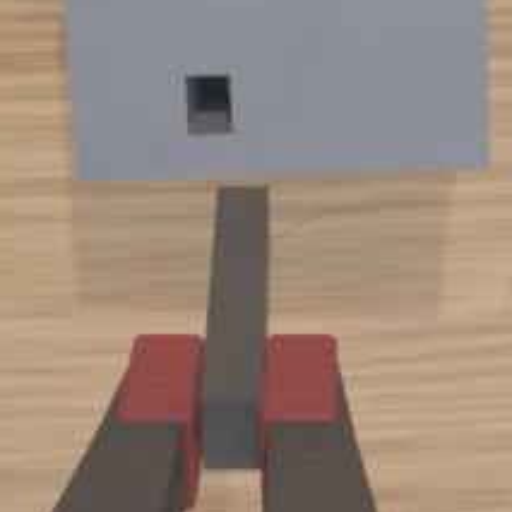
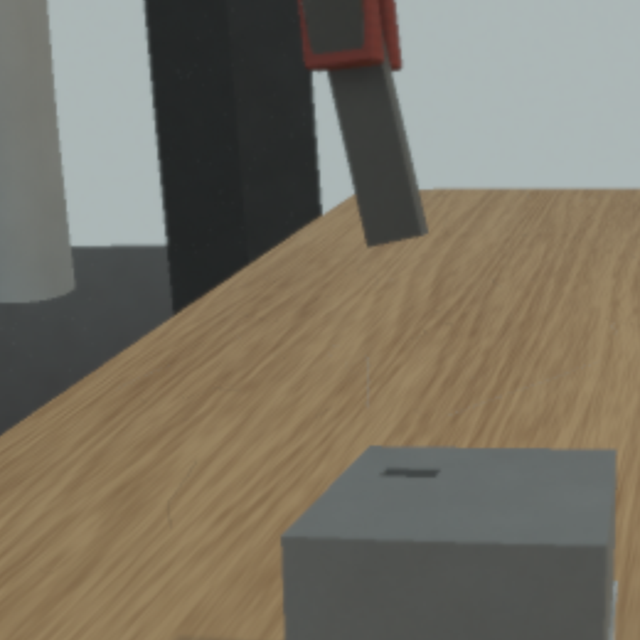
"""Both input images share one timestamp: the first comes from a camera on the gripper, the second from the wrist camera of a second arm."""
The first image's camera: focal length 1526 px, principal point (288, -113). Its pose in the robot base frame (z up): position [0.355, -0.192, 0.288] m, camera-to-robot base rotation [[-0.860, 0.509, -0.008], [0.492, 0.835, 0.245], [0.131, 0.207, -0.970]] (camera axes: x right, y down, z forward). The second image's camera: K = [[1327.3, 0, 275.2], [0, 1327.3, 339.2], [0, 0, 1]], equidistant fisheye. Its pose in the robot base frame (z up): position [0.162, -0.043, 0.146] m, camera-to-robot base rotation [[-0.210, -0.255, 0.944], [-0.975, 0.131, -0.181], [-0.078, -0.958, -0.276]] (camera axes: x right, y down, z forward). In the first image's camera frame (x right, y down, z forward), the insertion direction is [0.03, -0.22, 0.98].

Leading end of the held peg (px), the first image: (244, 216)
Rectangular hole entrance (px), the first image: (208, 106)
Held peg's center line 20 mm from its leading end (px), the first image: (239, 313)
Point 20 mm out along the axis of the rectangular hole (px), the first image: (198, 153)
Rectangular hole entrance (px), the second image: (409, 472)
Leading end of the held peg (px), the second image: (398, 240)
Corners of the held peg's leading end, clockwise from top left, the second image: (367, 247), (375, 244), (428, 233), (421, 236)
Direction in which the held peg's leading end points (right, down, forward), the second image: [0.22, 0.97, 0.08]
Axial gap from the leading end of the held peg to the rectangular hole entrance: 43.5 mm
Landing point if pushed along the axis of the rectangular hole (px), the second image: (403, 482)
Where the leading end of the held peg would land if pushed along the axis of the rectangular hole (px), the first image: (258, 103)

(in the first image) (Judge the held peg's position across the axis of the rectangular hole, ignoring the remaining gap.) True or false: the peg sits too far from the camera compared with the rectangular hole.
False

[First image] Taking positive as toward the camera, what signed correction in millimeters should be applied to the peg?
-2.0 mm

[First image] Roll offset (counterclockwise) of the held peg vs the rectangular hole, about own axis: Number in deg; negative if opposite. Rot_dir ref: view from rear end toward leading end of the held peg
-2

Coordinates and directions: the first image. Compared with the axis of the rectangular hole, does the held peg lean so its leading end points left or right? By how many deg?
3° left

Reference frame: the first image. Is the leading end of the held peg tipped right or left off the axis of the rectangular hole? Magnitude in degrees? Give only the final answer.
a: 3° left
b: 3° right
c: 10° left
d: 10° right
a

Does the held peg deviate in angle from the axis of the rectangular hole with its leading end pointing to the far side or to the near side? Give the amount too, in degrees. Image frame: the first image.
11° to the near side

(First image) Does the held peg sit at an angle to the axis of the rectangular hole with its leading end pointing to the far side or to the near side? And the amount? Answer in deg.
11° to the near side

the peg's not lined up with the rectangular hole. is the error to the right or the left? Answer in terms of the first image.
to the right

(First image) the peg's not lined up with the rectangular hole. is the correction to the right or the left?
to the left
